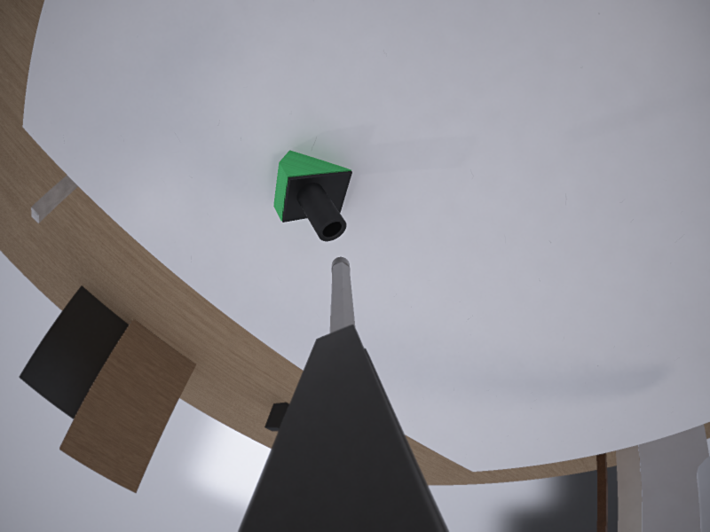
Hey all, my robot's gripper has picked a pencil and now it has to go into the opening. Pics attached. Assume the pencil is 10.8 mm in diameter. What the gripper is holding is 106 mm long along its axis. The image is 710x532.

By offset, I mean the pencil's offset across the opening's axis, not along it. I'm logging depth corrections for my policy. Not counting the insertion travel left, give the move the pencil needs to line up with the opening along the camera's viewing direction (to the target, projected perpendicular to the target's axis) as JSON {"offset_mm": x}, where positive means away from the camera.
{"offset_mm": 7.1}
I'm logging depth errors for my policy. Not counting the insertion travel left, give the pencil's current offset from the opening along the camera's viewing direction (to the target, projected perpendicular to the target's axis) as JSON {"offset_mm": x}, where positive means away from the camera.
{"offset_mm": -7.1}
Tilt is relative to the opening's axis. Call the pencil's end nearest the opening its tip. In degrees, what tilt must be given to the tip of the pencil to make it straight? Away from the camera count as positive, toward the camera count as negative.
-42.5°
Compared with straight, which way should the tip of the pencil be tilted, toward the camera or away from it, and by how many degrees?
Toward the camera, 42.5°
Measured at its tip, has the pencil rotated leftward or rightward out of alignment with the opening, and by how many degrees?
Rightward, 8.3°
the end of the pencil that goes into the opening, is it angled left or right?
right
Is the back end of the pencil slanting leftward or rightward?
It slants leftward.
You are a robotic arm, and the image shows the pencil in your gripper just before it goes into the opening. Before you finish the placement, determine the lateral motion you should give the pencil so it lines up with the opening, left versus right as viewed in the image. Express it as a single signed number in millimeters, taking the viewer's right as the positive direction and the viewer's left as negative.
+7.2 mm
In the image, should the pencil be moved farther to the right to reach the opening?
Yes
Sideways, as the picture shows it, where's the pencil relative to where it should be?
Too far left
